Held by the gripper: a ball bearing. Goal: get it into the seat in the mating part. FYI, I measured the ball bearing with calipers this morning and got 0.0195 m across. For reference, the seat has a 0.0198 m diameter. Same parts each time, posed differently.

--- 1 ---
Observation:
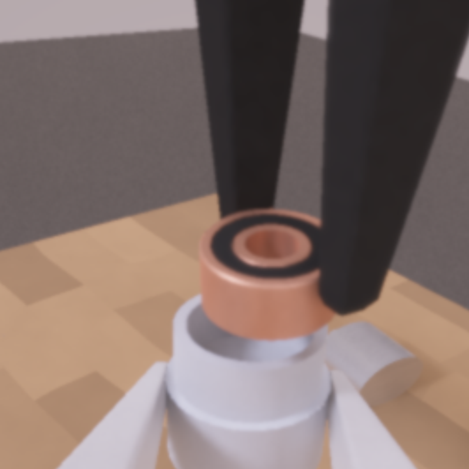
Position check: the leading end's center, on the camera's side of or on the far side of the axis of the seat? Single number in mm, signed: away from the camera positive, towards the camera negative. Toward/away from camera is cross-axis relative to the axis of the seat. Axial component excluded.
-3.6

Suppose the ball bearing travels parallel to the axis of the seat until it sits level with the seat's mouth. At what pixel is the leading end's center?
(267, 338)

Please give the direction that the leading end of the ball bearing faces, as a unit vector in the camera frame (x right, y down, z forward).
[-0.01, 0.76, 0.65]

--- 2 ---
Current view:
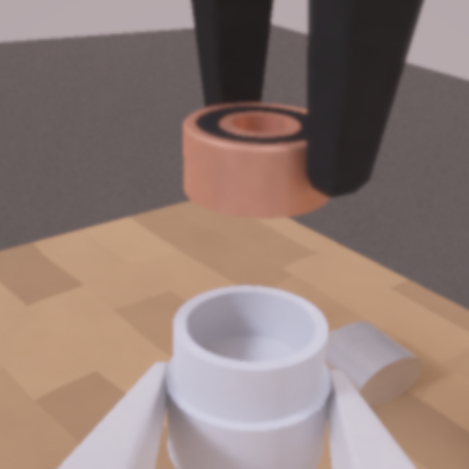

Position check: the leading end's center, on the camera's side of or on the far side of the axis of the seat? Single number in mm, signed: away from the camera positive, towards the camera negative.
0.0

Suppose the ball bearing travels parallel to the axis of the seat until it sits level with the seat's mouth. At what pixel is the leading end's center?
(250, 324)

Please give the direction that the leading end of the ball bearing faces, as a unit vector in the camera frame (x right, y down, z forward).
[-0.03, 0.83, 0.56]

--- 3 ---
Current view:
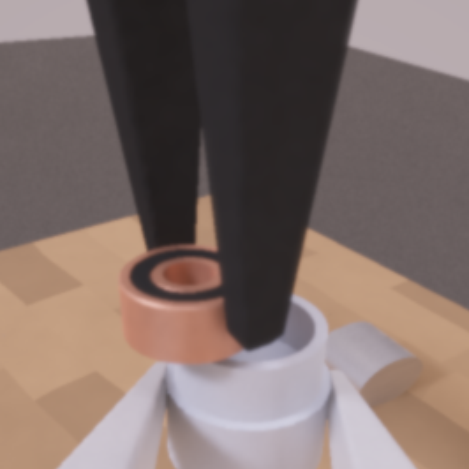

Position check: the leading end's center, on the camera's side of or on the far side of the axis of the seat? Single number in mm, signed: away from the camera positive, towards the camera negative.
-3.6

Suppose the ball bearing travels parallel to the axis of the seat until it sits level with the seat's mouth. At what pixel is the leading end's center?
(190, 335)

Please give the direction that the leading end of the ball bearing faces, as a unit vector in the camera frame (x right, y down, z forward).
[-0.02, 0.84, 0.54]
